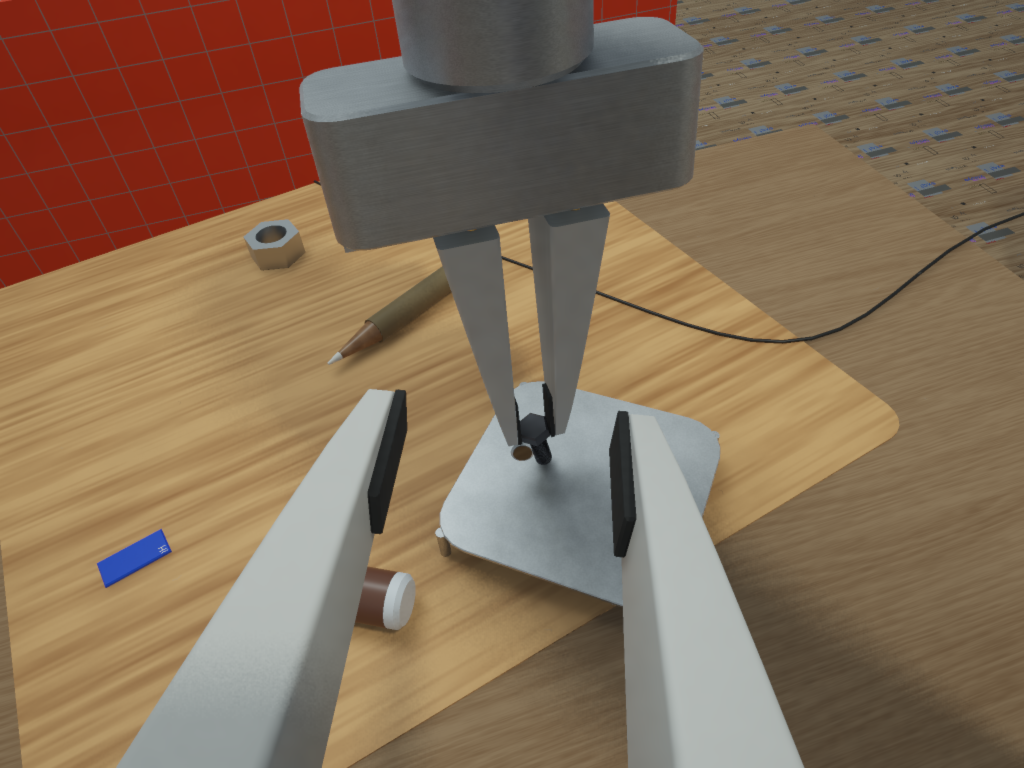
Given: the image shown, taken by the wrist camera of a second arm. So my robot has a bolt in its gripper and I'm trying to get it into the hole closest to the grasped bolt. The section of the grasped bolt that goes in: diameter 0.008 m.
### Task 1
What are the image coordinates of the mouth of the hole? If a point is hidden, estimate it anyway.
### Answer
[522, 451]
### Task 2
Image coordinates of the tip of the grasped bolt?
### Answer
[543, 457]
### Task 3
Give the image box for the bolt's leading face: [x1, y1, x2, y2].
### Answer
[535, 450, 552, 465]
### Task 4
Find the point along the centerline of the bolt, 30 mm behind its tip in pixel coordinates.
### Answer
[532, 426]
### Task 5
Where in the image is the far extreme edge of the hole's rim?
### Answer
[522, 444]
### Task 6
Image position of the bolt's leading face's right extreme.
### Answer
[551, 456]
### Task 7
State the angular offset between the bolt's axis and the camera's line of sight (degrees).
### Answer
28°
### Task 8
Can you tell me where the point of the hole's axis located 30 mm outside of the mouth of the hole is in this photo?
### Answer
[518, 408]
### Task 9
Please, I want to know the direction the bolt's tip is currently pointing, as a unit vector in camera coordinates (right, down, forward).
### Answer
[0.19, 0.52, 0.83]
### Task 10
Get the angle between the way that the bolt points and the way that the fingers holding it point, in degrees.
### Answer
17°
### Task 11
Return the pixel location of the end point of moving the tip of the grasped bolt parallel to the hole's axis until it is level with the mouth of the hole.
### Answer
[543, 459]
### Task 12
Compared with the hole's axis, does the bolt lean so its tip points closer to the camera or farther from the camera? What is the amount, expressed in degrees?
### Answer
Farther, 11°
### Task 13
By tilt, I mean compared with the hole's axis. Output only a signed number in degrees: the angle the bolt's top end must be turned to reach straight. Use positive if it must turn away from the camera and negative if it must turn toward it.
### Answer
11
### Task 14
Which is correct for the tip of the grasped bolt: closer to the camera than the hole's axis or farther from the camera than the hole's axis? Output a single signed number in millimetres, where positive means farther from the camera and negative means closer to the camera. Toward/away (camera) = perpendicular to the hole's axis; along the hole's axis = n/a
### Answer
-5.3
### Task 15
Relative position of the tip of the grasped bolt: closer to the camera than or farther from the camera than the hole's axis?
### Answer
Closer
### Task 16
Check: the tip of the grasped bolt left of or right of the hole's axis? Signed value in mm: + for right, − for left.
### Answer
9.7
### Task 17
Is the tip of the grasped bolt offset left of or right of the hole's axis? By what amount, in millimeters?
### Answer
Right, 9.7 mm
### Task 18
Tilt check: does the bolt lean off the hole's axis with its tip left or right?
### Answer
Right
